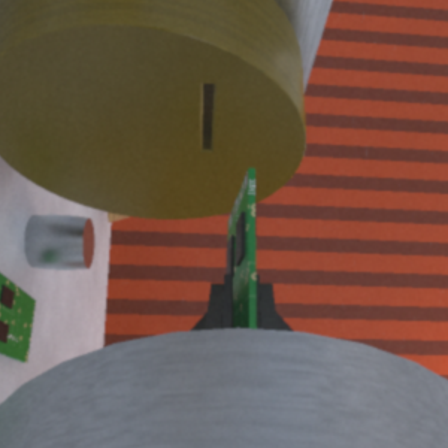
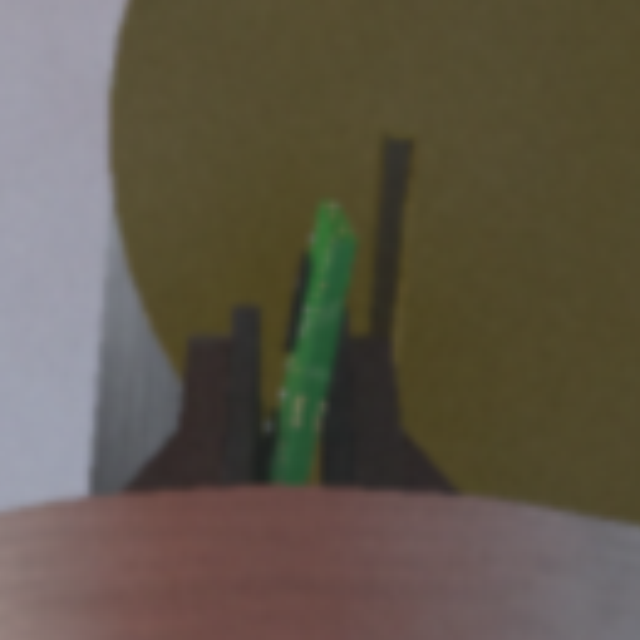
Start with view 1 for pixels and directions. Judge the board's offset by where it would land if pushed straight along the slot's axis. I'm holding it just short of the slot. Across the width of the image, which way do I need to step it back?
To the left.
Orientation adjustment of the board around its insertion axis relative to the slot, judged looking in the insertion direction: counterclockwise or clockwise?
counterclockwise
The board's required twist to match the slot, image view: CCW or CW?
CCW
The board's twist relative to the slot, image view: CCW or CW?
CW
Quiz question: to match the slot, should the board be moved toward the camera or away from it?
Away from it
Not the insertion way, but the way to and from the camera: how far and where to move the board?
5.2 mm farther from the camera
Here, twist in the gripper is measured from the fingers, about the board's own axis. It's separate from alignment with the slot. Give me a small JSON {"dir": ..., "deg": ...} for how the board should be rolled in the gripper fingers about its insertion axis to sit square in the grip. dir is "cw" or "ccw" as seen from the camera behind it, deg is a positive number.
{"dir": "ccw", "deg": 12}
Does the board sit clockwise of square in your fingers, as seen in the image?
Yes
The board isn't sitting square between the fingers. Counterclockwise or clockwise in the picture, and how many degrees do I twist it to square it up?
Counterclockwise, 12°
